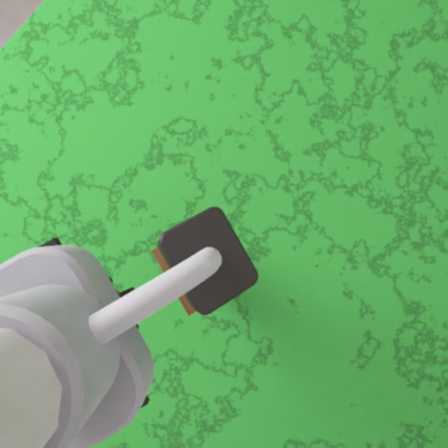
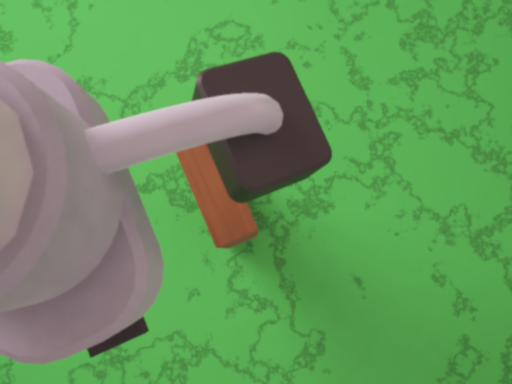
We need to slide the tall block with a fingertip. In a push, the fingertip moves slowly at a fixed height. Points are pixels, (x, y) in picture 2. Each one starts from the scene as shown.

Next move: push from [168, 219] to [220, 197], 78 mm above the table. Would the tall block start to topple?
Yes

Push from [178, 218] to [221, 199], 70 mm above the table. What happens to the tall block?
It starts to tip over.
